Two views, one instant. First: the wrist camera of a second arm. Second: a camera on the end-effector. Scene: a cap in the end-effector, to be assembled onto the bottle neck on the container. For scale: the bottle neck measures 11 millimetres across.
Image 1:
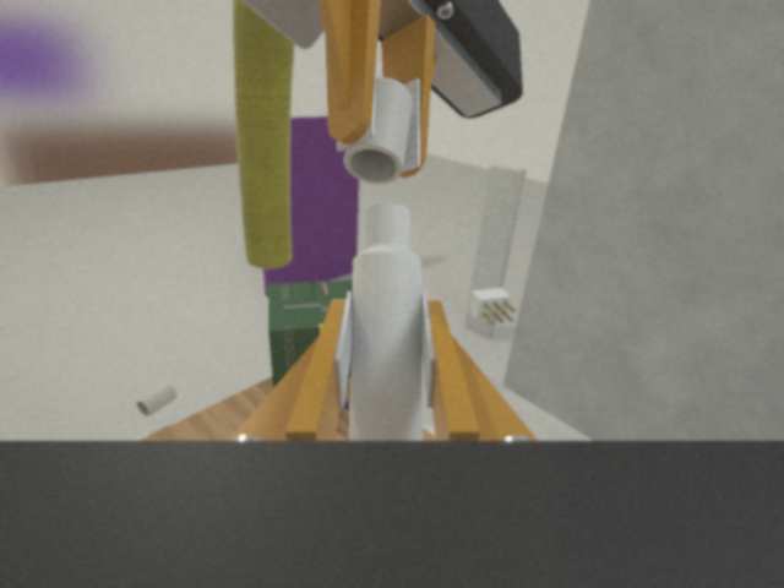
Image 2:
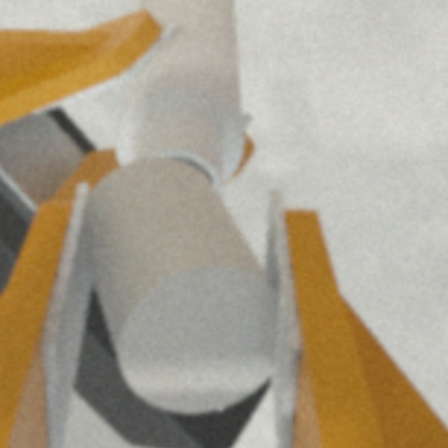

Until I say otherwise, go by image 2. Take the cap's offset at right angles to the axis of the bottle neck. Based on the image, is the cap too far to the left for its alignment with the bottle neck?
Yes
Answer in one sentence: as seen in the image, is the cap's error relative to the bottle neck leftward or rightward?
Its error is leftward.
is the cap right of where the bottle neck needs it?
no
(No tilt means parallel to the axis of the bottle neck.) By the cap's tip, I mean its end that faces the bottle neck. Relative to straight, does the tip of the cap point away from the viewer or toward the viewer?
away
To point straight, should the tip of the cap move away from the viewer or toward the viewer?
toward
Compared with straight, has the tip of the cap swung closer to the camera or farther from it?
farther
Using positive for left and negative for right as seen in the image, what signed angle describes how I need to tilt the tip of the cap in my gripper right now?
-14°
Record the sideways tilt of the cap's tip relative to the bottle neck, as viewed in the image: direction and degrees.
Left, 14°
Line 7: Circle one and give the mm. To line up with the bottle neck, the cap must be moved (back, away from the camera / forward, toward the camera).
Back, away from the camera, 2.7 mm
